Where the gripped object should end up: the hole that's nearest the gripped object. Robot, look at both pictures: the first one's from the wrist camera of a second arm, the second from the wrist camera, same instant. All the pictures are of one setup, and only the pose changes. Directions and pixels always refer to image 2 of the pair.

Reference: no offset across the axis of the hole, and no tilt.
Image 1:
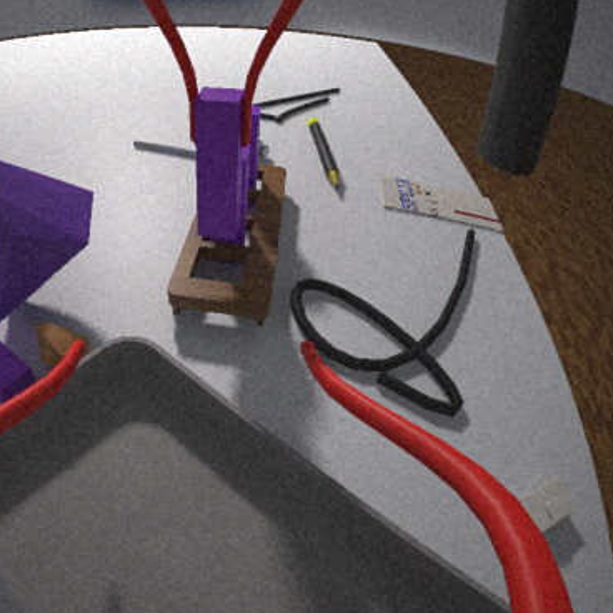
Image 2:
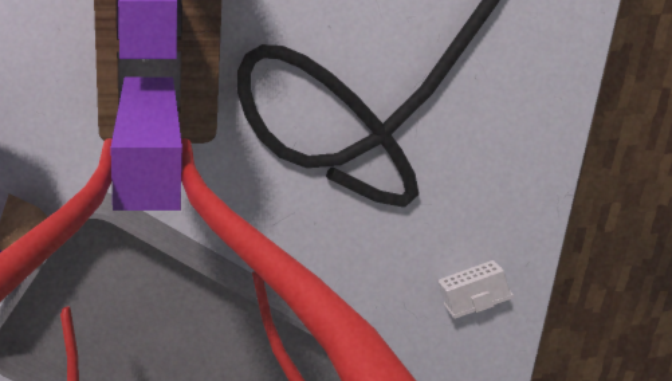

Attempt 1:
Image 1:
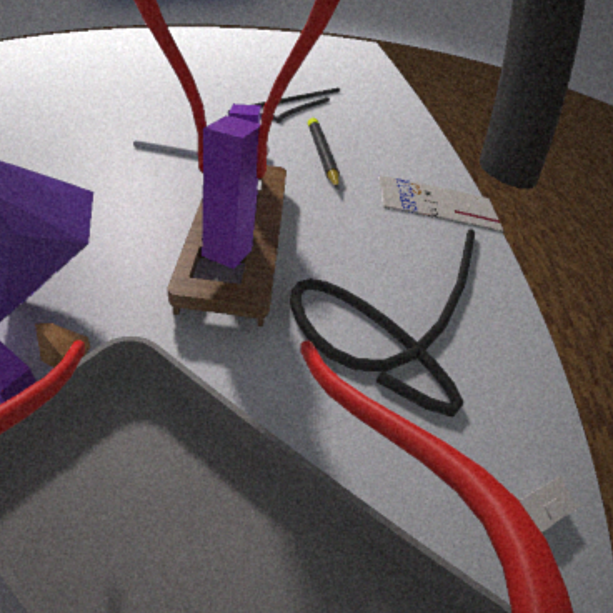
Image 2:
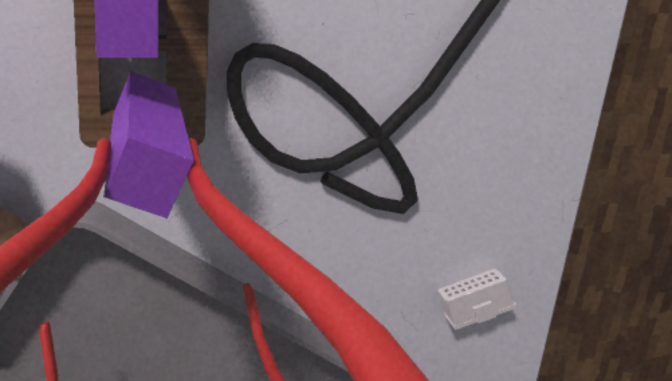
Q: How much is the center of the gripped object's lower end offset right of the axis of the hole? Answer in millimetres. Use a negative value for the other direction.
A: 4.4

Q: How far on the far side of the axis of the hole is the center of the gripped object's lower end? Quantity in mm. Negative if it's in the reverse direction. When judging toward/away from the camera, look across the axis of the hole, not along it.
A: 3.0

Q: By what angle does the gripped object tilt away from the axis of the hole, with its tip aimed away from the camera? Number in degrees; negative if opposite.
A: 0

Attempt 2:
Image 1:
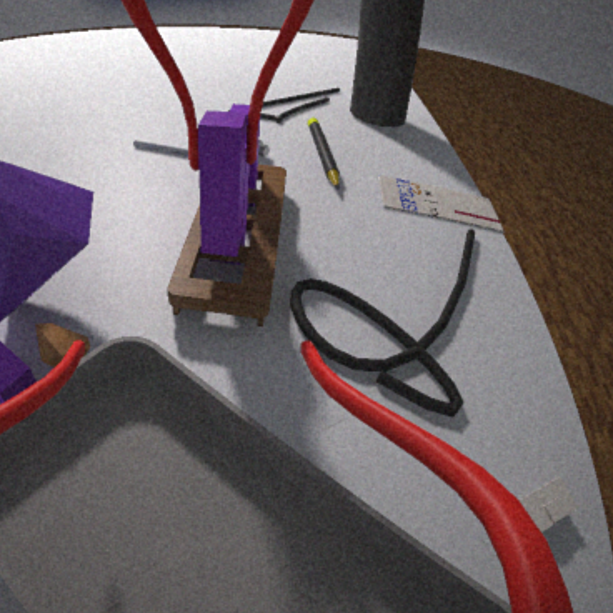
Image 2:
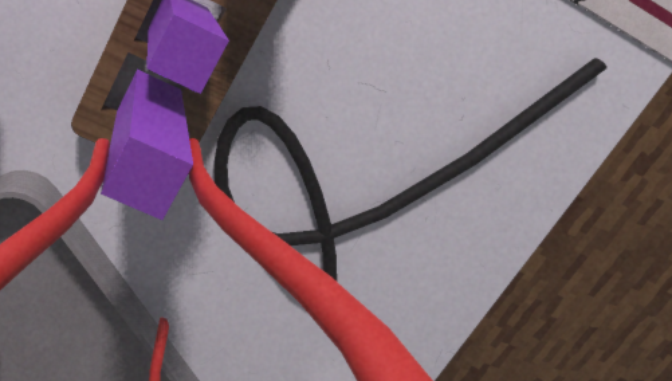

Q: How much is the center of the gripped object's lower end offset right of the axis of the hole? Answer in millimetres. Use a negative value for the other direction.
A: 1.7

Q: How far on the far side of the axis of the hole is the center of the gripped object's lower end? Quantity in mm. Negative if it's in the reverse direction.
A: -1.8

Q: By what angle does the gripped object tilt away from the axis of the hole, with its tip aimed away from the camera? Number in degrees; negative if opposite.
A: 0

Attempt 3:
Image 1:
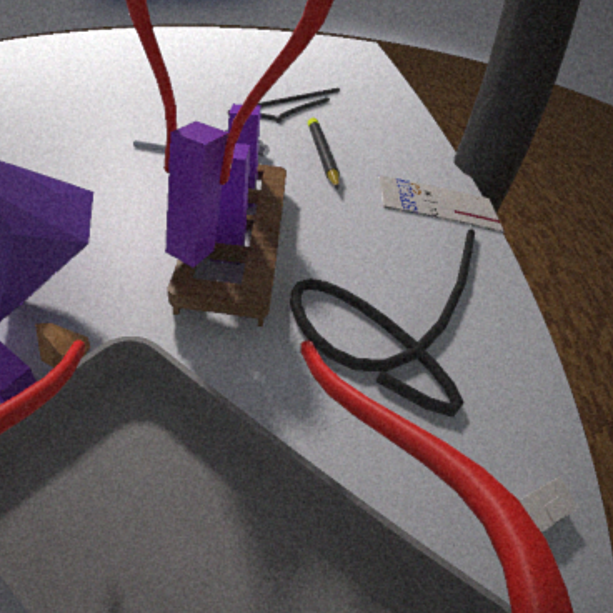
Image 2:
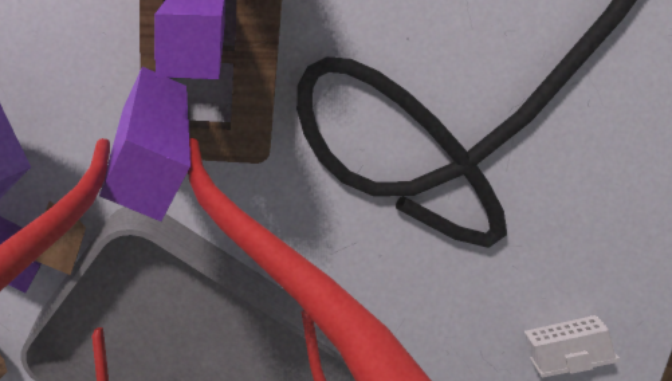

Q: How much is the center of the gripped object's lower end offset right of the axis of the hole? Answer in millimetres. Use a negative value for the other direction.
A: -14.2

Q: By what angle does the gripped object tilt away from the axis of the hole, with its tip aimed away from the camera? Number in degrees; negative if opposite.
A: 2

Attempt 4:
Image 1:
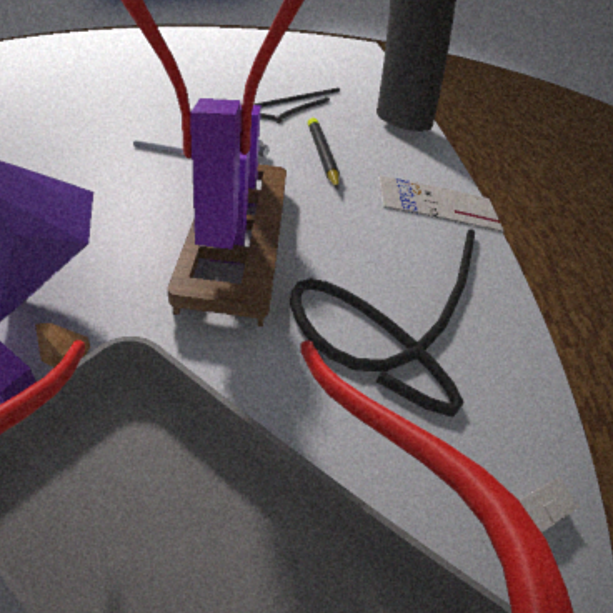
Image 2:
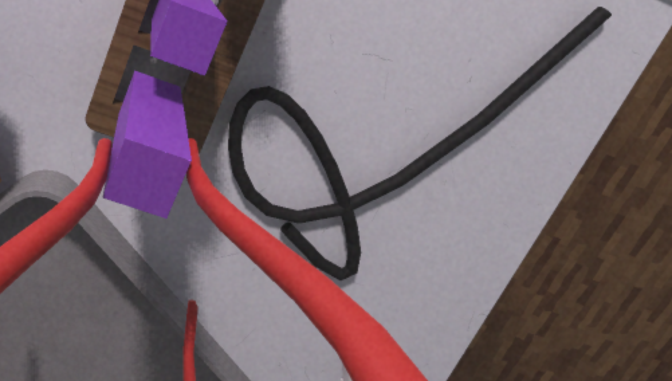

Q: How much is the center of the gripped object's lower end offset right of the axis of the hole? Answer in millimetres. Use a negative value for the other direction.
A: -1.4

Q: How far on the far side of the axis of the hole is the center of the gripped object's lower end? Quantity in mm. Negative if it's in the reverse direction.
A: 0.4

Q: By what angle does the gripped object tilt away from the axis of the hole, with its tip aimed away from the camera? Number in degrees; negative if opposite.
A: 0

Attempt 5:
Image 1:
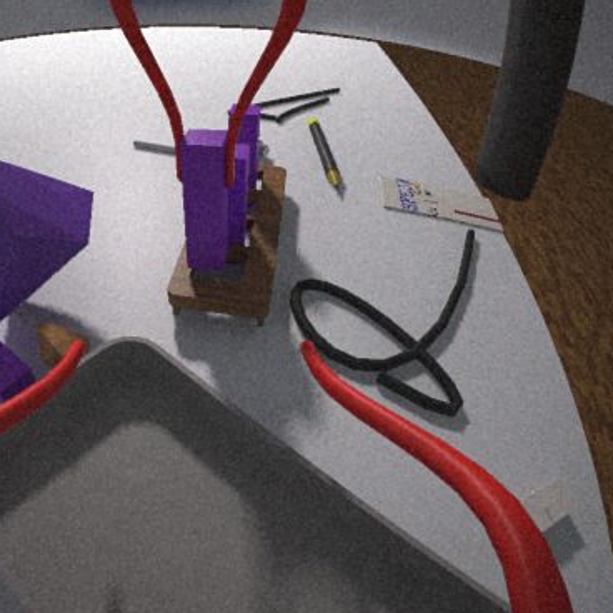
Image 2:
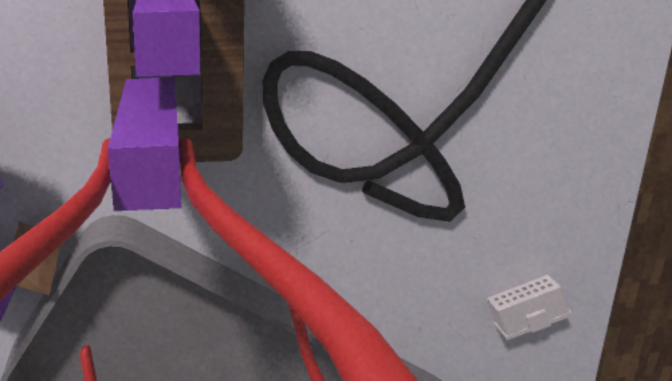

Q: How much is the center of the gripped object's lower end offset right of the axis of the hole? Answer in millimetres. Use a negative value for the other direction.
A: -5.5

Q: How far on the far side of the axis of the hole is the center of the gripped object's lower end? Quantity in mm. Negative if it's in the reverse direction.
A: 0.2

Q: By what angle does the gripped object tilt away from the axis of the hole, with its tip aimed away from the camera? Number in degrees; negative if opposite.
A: 0
